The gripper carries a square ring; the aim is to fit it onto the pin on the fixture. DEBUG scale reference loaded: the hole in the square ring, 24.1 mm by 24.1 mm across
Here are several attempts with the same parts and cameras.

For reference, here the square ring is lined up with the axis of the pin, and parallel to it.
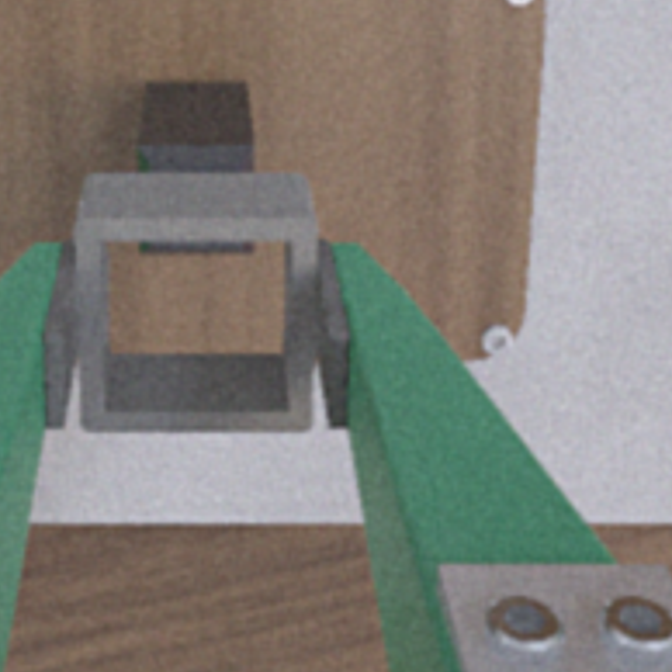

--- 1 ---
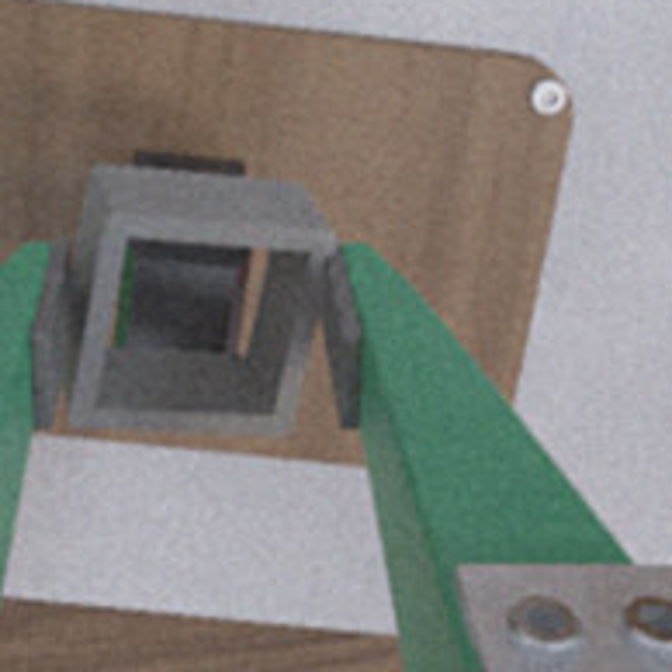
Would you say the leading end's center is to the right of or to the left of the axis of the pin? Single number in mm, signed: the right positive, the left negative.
0
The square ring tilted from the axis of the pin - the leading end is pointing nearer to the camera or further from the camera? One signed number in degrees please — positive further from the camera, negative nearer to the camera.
-1.4
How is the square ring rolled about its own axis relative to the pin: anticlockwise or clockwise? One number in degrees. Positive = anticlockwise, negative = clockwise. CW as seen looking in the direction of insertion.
-4.3
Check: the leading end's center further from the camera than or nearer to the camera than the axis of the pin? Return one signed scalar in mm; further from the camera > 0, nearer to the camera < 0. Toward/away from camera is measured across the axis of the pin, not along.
-7
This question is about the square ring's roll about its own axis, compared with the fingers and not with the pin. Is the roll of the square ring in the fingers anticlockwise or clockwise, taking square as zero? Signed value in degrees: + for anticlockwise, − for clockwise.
-11.1

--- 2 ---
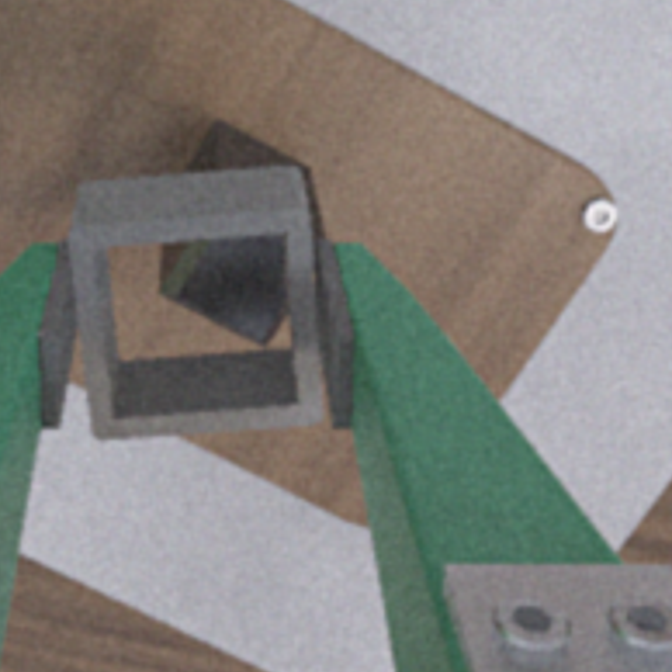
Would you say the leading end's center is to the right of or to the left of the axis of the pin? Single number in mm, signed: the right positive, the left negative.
-6
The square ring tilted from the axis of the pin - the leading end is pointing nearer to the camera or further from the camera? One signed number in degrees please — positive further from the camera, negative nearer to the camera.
0.0
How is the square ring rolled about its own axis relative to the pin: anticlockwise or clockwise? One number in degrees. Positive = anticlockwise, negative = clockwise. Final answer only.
+34.4
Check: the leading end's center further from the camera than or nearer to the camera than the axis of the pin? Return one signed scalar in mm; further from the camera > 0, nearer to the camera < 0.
-5
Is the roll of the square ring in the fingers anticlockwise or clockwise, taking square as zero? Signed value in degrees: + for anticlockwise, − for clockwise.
+4.9

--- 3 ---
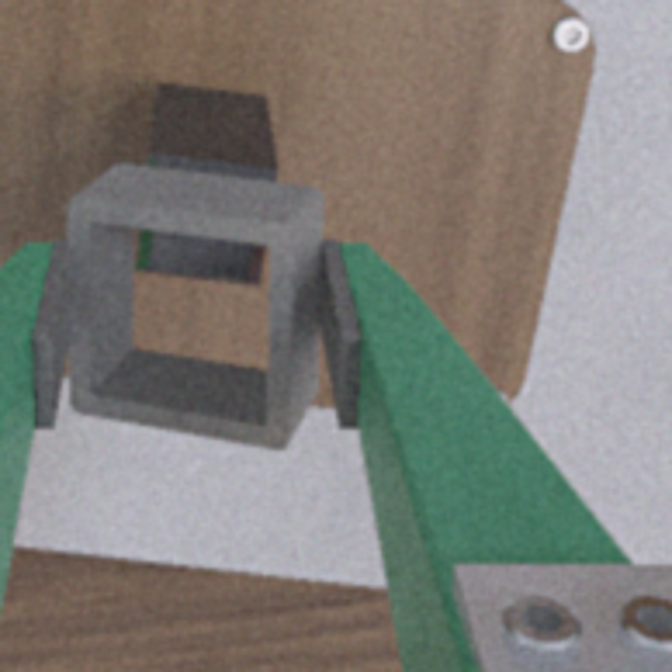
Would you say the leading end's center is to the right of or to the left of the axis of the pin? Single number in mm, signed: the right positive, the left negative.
+1
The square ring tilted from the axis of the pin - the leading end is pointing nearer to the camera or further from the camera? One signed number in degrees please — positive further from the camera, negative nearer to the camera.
+4.0
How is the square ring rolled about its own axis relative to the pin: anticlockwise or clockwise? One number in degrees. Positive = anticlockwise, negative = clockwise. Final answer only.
+7.6
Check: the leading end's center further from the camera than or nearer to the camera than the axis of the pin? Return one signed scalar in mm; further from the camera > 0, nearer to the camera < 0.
+5
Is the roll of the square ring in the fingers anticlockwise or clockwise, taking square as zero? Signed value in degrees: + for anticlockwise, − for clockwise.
-0.6

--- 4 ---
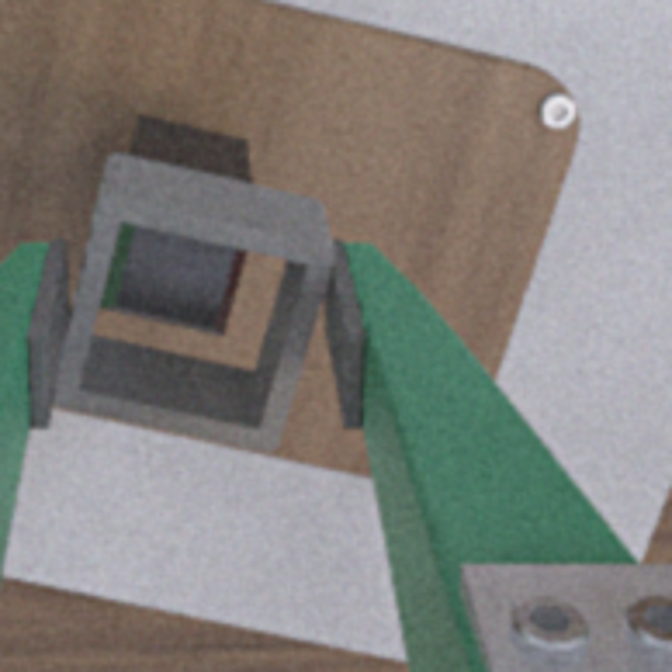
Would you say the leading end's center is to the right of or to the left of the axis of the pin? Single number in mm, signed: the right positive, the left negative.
+2
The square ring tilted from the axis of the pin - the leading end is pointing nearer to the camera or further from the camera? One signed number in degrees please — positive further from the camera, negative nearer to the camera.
-0.2
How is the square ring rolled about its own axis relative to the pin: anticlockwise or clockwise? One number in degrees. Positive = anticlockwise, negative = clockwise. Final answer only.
0.0
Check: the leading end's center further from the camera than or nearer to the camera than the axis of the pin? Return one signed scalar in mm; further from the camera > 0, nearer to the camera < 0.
0
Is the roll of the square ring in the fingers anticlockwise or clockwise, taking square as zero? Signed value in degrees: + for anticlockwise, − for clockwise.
-14.0

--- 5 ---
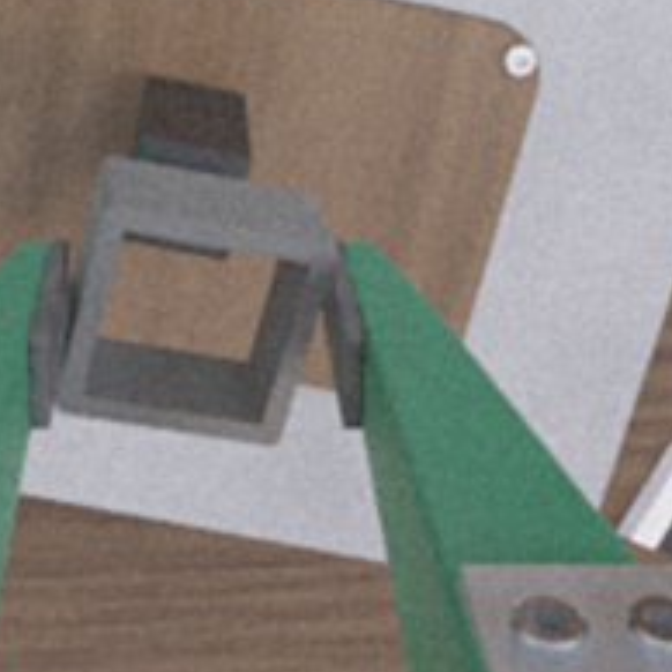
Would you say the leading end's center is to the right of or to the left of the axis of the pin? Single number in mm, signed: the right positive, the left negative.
0
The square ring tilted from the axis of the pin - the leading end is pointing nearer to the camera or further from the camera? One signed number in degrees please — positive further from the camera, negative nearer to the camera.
-3.3
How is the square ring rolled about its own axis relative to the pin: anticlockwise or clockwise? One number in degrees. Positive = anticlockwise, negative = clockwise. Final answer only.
-1.6
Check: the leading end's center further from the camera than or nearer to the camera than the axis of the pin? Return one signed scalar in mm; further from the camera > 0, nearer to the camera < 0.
-2
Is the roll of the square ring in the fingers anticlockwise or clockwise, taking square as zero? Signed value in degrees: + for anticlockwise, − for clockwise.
-14.0

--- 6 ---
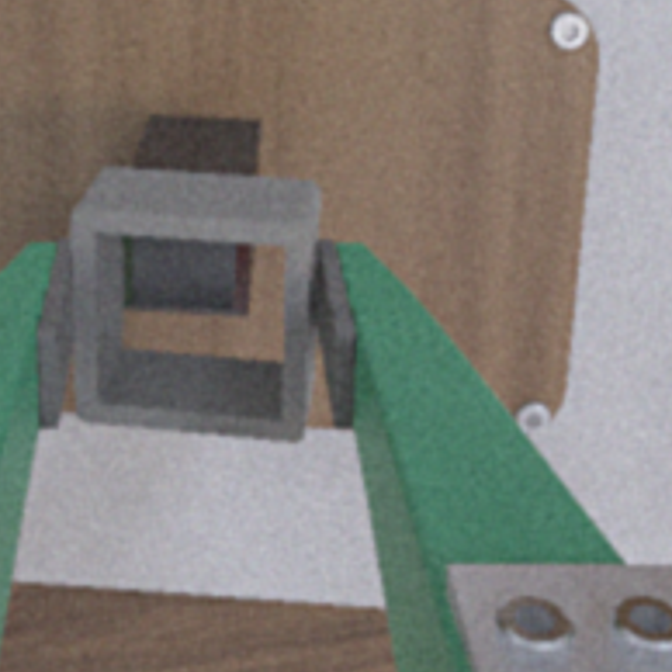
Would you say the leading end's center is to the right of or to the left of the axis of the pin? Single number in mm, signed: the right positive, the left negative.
+4
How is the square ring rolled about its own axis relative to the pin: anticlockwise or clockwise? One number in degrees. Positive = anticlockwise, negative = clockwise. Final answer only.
+1.0
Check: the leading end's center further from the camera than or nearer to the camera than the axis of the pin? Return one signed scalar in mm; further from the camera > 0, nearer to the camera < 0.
0
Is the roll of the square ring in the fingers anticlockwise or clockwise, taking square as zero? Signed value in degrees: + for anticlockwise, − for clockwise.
0.0

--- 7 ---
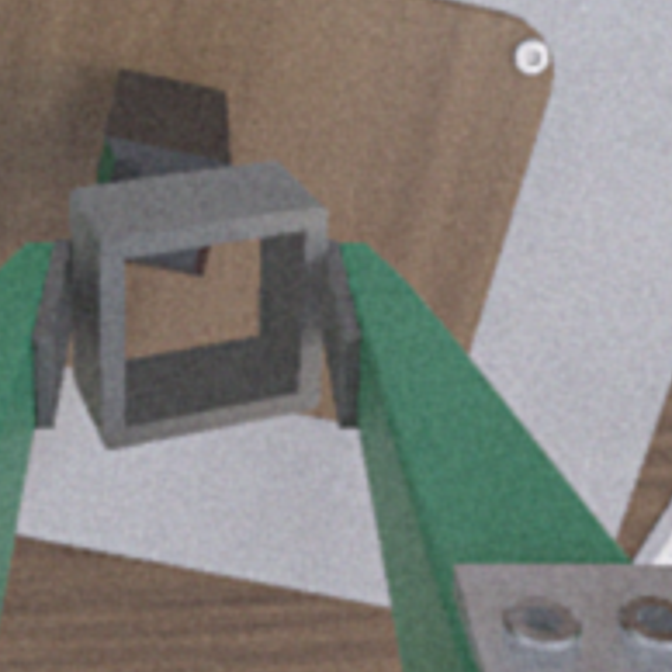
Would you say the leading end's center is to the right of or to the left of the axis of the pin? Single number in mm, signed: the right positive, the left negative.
+4
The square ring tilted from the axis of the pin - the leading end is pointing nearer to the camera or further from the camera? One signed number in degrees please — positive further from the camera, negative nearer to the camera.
-2.5
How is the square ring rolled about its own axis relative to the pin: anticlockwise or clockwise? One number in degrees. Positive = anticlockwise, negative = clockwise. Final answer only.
+12.8
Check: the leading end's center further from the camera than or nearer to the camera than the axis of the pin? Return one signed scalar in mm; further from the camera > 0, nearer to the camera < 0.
+5
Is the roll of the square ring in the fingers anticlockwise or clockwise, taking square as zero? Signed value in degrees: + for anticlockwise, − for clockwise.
-0.6
